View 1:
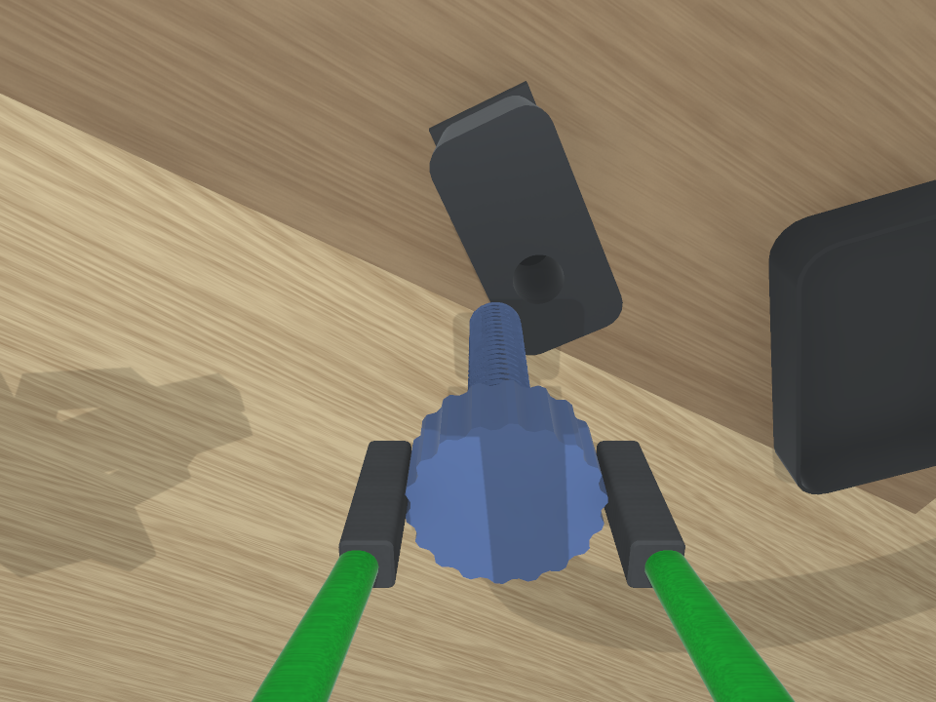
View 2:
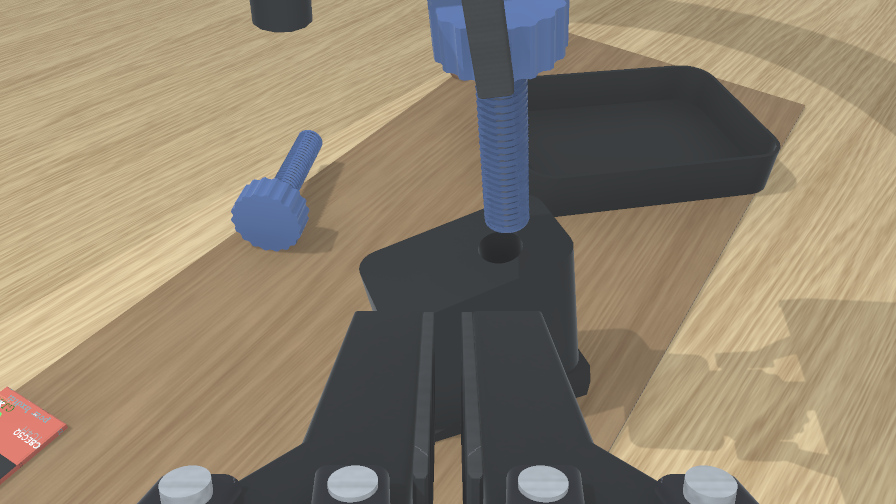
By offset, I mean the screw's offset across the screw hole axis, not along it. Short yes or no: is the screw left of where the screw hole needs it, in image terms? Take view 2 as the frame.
No

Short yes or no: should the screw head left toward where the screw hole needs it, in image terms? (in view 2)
Yes

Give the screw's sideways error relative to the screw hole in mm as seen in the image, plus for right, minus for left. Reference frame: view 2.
+3.8 mm

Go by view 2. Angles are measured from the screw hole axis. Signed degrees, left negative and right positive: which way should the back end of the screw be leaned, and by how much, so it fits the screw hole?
-4°

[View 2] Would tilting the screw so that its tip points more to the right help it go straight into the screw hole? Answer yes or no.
yes

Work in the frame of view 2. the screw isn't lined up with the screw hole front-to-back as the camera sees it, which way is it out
forward, toward the camera

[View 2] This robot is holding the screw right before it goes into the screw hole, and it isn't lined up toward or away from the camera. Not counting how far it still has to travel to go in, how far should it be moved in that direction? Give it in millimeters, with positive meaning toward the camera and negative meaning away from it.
-15.7 mm

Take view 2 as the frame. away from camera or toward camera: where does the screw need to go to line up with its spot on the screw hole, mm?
away from camera, 15.7 mm
